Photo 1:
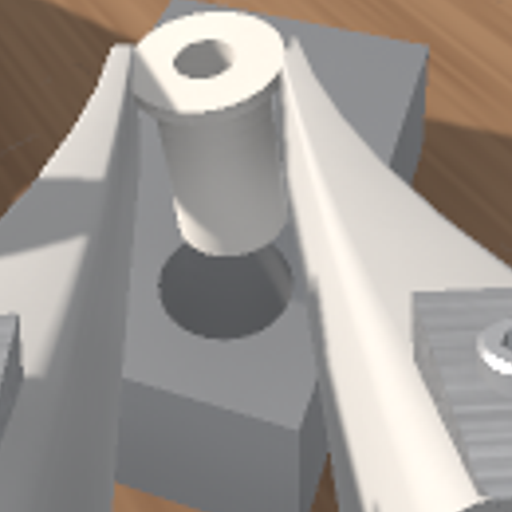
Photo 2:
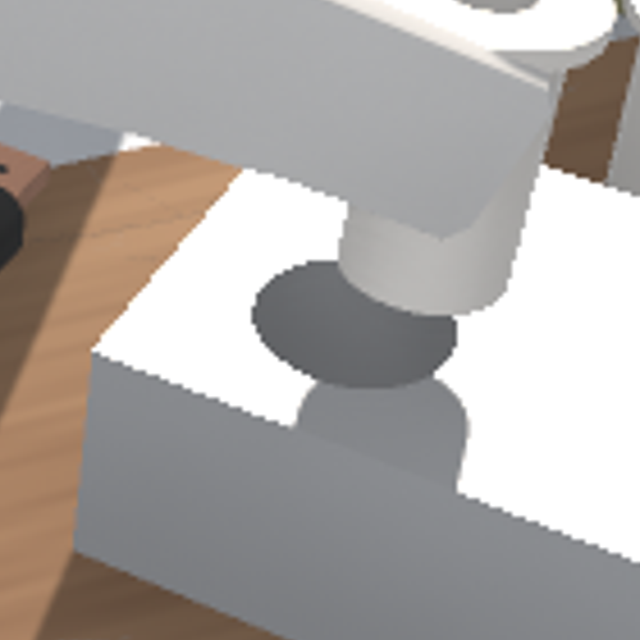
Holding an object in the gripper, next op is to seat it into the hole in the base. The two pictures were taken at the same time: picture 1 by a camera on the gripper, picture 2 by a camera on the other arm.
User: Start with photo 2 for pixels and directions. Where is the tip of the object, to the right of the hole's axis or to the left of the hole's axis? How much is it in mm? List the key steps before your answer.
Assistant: Leading end at (422, 267), hole at (354, 322)
Gap along the axis ≈ 7.9 mm
Pushed straight in, it lands at (408, 338)
Its miss has a component of 56.1 px right
Scale that way ≈ 11.52 px/mm
Offset = 56.1 / 11.52 = 4.9 mm
Answer: 4.9 mm right

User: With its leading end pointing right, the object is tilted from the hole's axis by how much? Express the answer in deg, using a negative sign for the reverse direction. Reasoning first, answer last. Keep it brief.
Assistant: Leading end at (422, 267)
20 mm back along its center line: (472, 61)
If it were straight, that would be at (461, 73)
The difference has a component of 9.2 px right
At about 12.49 px/mm, that's 9.2 / 12.49 = 0.7 mm
Its top leans asin(0.7 / 20) = 2° that way, so its leading end points left
Answer: -2

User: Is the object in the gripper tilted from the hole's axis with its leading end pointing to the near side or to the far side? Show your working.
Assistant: If it were straight, the object would be seen about 53° from end-on
It's seen about 59° from end-on
Its top leans 59 - 53 = 6° to the far side, so its leading end points to the near side
Answer: Near side
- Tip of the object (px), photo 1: (233, 214)
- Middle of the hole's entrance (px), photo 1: (225, 282)
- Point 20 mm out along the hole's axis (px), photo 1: (220, 176)
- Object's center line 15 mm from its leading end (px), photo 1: (217, 129)
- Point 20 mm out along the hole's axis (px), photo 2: (388, 136)
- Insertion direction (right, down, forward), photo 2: [-0.02, 0.74, 0.67]
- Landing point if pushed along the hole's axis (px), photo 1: (235, 254)

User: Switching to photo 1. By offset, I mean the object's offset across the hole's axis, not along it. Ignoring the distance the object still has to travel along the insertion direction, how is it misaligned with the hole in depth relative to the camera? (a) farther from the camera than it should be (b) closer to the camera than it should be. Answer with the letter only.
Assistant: a
